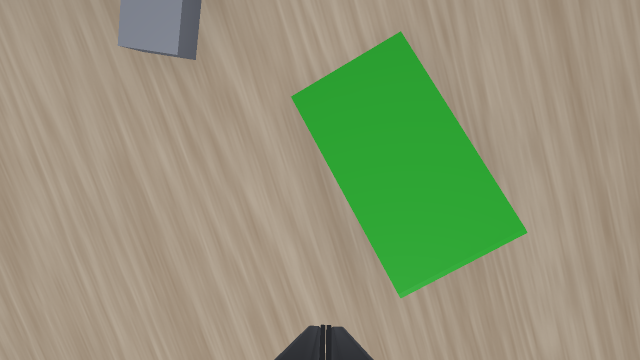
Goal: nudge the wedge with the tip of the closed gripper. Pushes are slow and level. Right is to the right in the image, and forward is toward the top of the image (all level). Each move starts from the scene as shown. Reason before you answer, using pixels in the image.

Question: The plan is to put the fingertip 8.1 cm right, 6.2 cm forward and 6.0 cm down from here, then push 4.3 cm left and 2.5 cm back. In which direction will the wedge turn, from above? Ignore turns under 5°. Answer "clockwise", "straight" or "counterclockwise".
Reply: Center of mass: [412, 183]
Path: [532, 116] to [420, 178]
The line of the push goes through the center of mass.
That leaves almost no lever to turn it.
Answer: straight

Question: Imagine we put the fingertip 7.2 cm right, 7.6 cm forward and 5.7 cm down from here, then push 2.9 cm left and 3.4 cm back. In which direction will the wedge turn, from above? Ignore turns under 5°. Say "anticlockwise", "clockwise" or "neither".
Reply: Center of mass: [412, 183]
Path: [514, 81] to [433, 167]
Looking along the push, its line passes 0.1 cm left of the center of mass.
That leaves almost no lever to turn it.
Answer: neither

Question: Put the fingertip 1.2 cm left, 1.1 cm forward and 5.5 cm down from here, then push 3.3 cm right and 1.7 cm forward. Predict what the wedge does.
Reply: Center of mass: [412, 183]
Path: [298, 242] to [378, 202]
The line of the push goes through the center of mass.
That leaves almost no lever to turn it.
Answer: It slides along with almost no turn.

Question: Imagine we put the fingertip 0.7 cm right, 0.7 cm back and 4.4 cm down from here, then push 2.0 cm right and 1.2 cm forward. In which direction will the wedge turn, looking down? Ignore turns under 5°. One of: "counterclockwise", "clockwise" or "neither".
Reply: Center of mass: [412, 183]
Path: [345, 294] to [397, 266]
Looking along the push, its line passes 2.2 cm right of the center of mass.
Pushing on the right turns it counterclockwise.
Answer: counterclockwise

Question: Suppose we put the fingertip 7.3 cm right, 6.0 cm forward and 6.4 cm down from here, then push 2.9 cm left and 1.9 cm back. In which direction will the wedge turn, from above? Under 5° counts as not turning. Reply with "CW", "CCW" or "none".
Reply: Center of mass: [412, 183]
Path: [508, 120] to [434, 167]
The line of the push goes through the center of mass.
That leaves almost no lever to turn it.
Answer: none
